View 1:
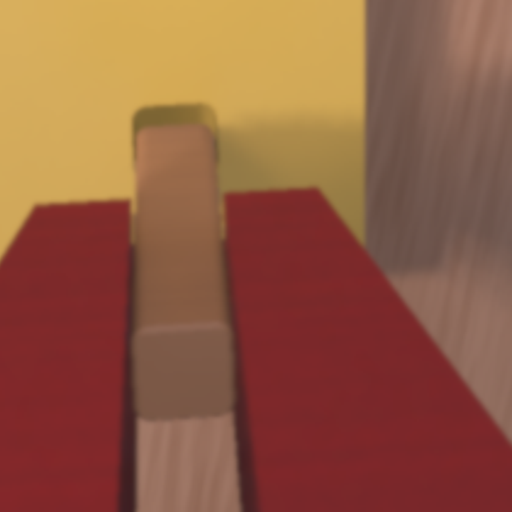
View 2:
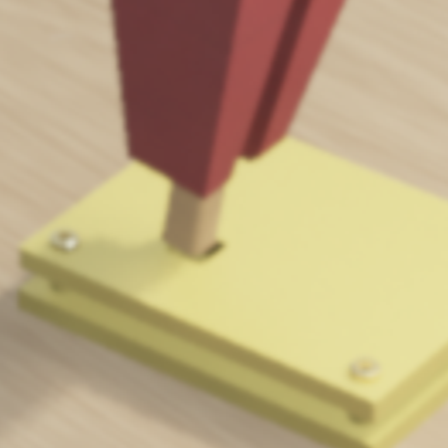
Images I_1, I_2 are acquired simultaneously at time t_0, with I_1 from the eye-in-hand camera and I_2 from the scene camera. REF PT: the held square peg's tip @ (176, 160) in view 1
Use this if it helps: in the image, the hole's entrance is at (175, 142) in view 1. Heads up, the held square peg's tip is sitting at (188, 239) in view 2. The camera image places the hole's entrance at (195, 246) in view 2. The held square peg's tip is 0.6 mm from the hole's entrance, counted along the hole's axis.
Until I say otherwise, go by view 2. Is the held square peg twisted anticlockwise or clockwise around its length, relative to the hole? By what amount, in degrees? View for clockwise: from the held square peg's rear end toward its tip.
0°
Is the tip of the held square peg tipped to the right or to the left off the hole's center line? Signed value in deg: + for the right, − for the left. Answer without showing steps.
-6
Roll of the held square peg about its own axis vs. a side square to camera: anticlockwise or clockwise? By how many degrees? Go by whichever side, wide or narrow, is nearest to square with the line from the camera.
Unclear from this view: probably between 54° clockwise and 22° clockwise. A closer look or another angle would help.
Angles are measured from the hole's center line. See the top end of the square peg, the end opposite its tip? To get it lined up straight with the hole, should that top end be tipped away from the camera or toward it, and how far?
Away from the camera, 5 degrees.
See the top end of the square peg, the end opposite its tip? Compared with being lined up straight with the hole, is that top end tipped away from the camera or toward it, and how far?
Toward the camera, 5 degrees.
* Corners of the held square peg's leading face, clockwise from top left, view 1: (135, 126), (213, 121), (215, 195), (138, 199)
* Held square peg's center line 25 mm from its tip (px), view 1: (182, 335)
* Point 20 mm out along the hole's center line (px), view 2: (199, 145)
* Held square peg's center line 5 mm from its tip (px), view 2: (192, 216)
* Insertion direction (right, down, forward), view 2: [0.04, 0.86, 0.51]
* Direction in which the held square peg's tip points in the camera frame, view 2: [-0.06, 0.80, 0.59]
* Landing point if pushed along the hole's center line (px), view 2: (188, 243)
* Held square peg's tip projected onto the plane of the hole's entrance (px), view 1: (175, 156)
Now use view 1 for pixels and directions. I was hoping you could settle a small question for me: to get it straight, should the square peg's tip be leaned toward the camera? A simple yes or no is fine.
Yes
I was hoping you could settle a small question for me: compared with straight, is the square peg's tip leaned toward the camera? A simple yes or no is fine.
No
